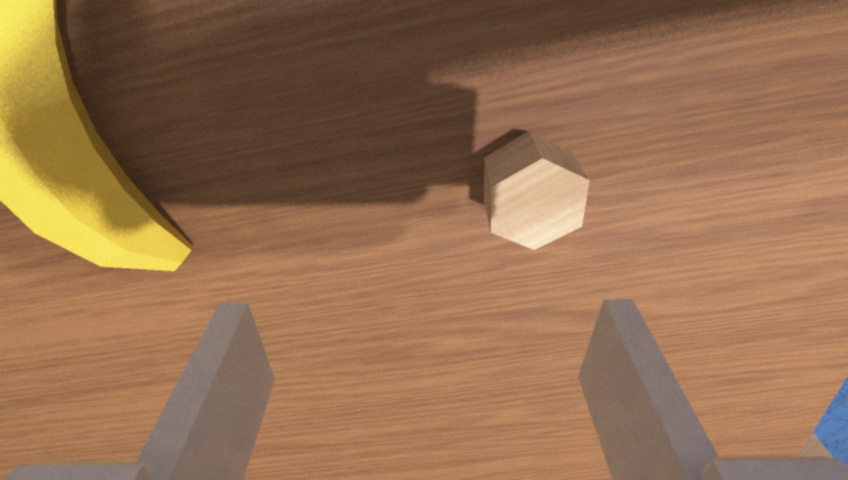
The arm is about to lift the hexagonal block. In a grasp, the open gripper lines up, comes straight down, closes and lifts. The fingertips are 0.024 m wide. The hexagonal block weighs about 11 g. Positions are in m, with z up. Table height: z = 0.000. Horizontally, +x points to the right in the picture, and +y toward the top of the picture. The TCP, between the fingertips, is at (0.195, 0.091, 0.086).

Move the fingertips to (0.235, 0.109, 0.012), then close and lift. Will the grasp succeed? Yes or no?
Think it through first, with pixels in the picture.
Open fingertips: (446, 121) and (658, 119)
Their height above the table: 0.012 m
Way in: clear.
The fingers overlap it by 0.009 m from their tips.
They only catch its edge, so the first finger pushes it aside.
Answer: No

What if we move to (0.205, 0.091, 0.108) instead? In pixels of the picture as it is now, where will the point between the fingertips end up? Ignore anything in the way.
(489, 442)

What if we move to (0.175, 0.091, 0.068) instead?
(343, 280)

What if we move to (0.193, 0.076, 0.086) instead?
(415, 381)

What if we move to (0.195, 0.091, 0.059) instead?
(425, 257)

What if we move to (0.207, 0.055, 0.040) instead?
(460, 305)

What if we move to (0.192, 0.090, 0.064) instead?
(411, 273)

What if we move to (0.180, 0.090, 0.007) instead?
(380, 165)

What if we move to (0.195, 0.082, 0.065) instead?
(425, 298)
